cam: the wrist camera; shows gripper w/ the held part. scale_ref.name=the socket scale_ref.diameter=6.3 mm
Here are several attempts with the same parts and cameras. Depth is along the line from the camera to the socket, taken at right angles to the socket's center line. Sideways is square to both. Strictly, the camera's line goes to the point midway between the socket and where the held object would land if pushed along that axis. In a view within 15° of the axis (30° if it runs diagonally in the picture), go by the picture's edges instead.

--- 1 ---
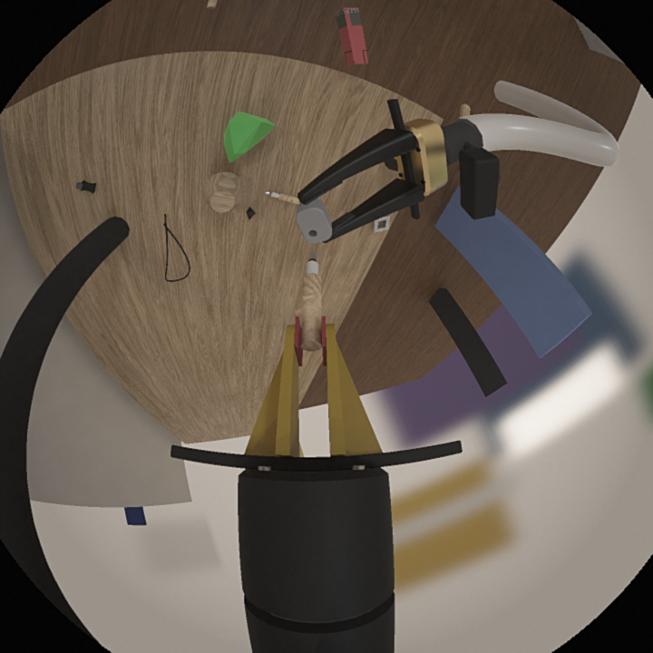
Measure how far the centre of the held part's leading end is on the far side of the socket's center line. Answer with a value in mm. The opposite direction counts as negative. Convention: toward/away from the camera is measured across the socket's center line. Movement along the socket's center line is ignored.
-1.5
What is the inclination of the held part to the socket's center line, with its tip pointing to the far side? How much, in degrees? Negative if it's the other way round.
0
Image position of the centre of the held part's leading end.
x=312, y=255
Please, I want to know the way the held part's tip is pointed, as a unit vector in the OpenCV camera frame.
[-0.04, -0.83, 0.55]

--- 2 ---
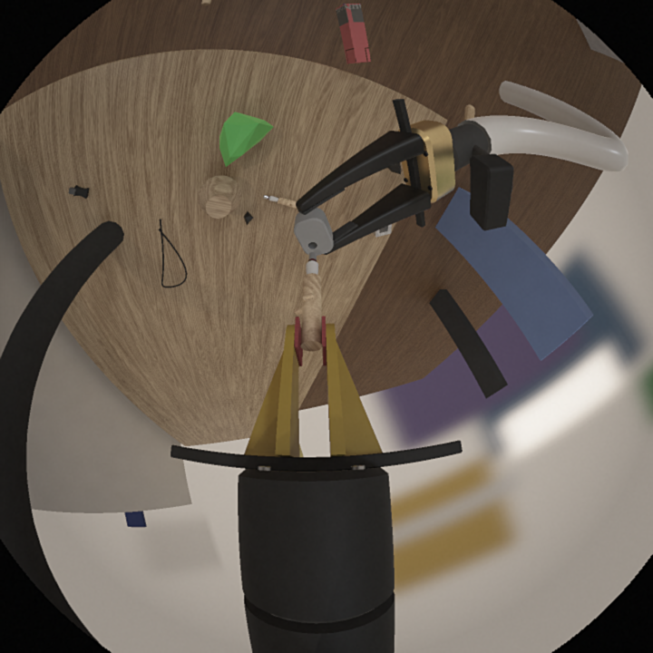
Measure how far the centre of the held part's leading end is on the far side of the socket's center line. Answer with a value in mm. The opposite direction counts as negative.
0.0
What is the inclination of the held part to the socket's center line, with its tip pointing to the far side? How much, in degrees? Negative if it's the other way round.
0
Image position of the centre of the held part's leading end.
x=312, y=255
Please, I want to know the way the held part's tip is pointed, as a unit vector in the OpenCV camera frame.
[-0.04, -0.83, 0.55]

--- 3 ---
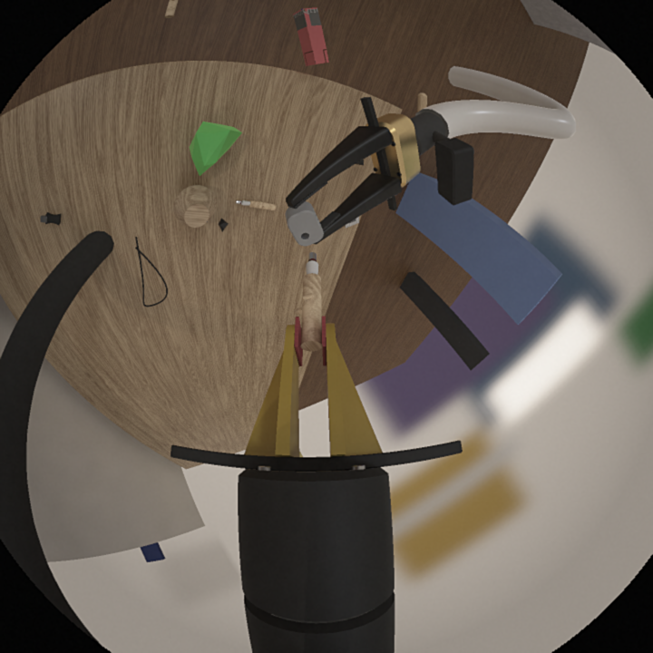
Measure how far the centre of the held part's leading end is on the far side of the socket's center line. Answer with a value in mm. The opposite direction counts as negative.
-3.3
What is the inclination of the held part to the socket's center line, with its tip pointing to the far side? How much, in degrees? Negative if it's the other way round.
2
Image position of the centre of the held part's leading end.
x=312, y=255
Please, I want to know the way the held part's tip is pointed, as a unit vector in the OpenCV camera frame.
[-0.04, -0.83, 0.55]

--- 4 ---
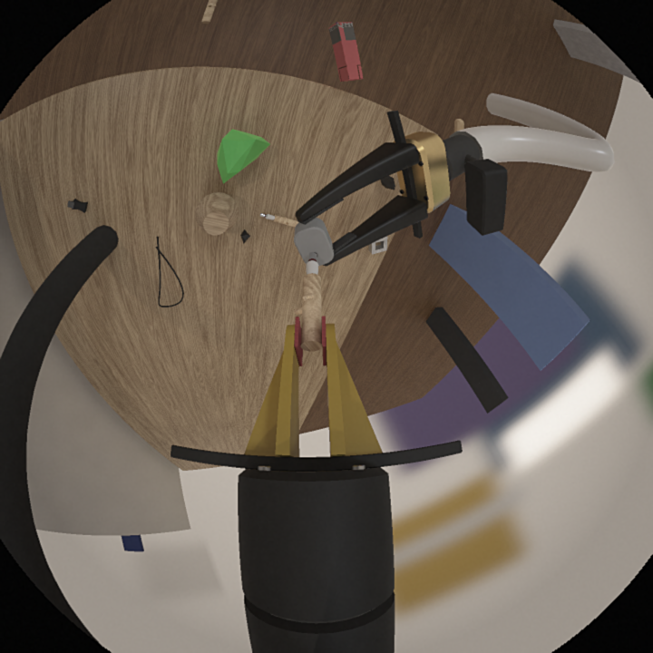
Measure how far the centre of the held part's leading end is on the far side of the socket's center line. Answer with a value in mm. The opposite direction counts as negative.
-3.7
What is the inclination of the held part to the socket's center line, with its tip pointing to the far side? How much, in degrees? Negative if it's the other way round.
-6
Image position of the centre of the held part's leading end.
x=312, y=255
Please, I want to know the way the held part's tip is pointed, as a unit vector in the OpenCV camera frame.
[-0.04, -0.83, 0.55]

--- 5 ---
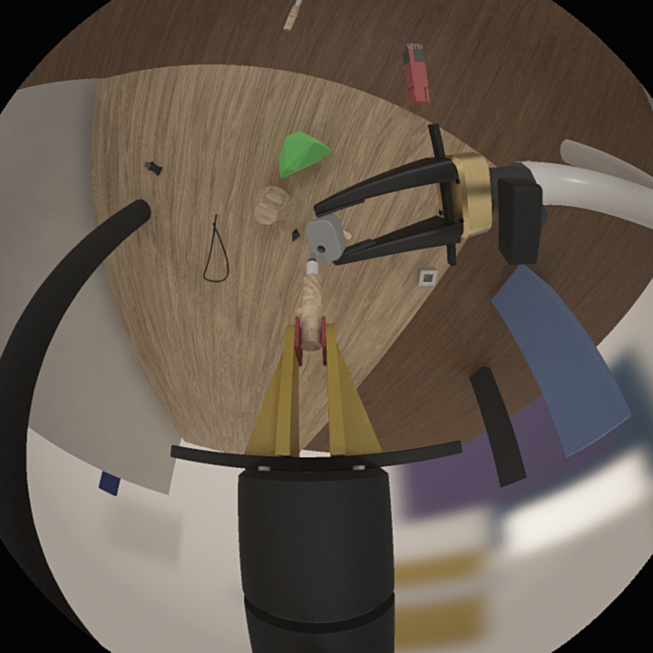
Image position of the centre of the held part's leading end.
x=312, y=255
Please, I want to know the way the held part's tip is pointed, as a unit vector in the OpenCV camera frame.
[-0.04, -0.83, 0.55]

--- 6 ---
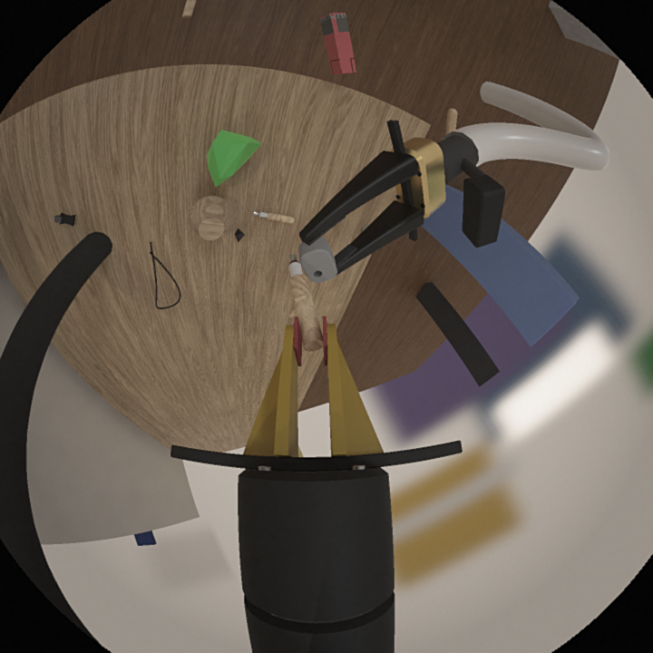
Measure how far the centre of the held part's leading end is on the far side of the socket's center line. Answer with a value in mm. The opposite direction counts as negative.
-19.5
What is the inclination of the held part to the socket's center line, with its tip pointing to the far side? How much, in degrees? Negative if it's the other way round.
0
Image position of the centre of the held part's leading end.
x=292, y=256
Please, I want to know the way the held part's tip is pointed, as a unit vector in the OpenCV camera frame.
[-0.25, -0.81, 0.53]

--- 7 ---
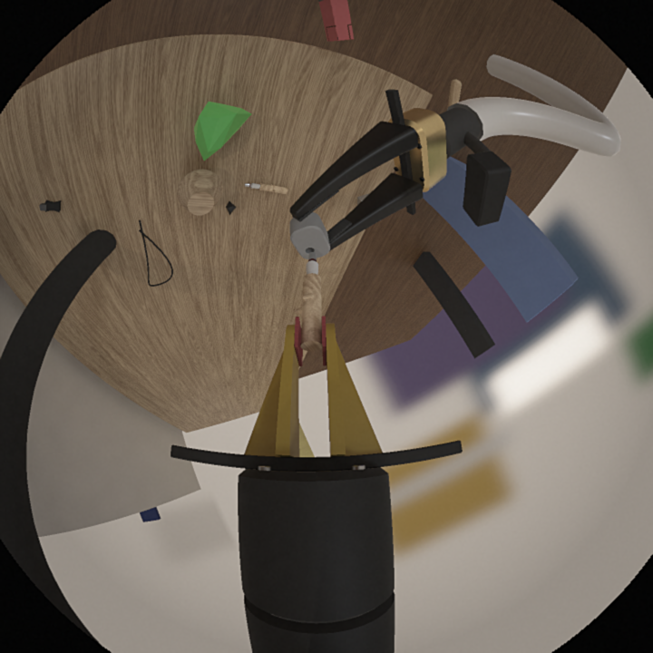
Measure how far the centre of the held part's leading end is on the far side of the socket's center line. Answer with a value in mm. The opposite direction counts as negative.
-2.7
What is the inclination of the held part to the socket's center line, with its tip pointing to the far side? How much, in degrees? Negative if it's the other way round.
8
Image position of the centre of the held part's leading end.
x=312, y=255
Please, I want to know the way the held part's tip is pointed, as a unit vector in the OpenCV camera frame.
[-0.04, -0.83, 0.55]

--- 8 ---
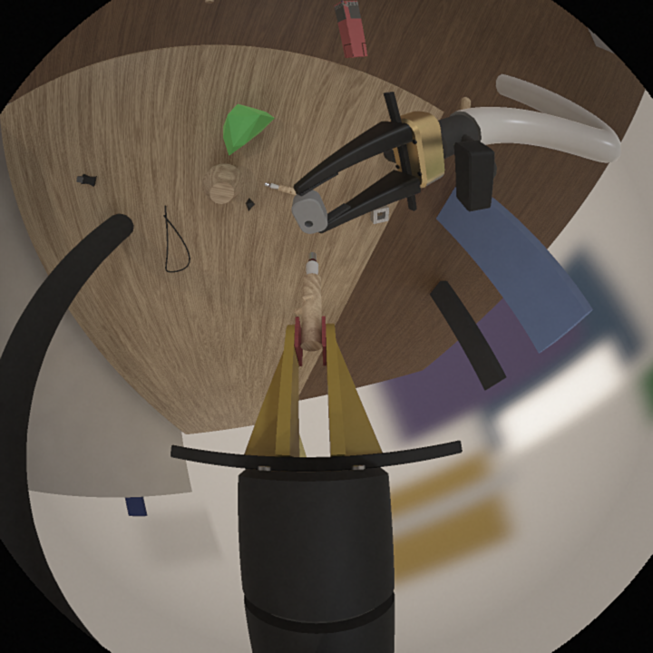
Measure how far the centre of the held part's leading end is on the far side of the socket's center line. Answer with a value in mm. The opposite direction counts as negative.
0.7
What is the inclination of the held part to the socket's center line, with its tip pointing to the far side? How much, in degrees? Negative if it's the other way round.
2
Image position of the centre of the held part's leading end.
x=312, y=255
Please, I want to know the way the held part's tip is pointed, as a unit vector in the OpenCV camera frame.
[-0.04, -0.83, 0.55]
